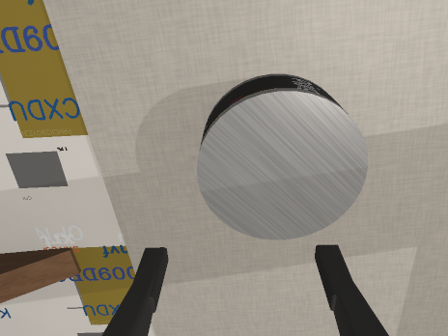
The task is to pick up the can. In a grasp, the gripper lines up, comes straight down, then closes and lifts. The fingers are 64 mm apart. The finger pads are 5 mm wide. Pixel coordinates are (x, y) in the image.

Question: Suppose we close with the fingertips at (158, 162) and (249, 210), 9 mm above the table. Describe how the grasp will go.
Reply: A finger hits the can on the way in.
